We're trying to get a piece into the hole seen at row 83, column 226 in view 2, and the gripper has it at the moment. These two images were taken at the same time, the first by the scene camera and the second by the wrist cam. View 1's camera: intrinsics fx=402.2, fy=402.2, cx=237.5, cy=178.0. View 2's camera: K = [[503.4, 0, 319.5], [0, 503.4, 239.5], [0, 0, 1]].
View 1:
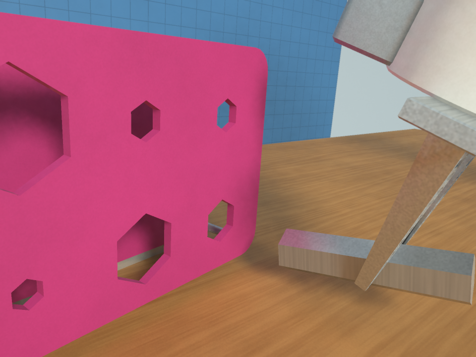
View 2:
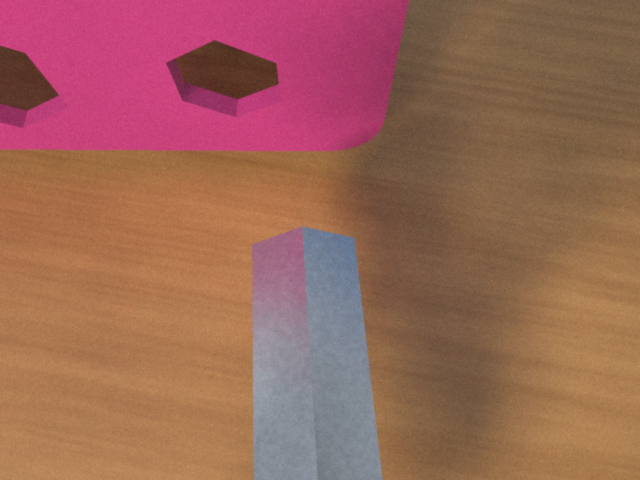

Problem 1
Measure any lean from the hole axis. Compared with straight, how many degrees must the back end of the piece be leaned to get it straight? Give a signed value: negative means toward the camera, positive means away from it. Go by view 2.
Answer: +8.9°
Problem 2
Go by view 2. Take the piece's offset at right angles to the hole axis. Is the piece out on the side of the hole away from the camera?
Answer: Yes
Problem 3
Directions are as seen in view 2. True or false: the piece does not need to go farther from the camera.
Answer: True
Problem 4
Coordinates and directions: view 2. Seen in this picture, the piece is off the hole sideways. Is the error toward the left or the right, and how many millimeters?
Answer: Toward the right, 16 mm
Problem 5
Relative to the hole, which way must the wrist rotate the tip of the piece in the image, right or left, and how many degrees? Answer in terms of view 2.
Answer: Right, 3.4 degrees
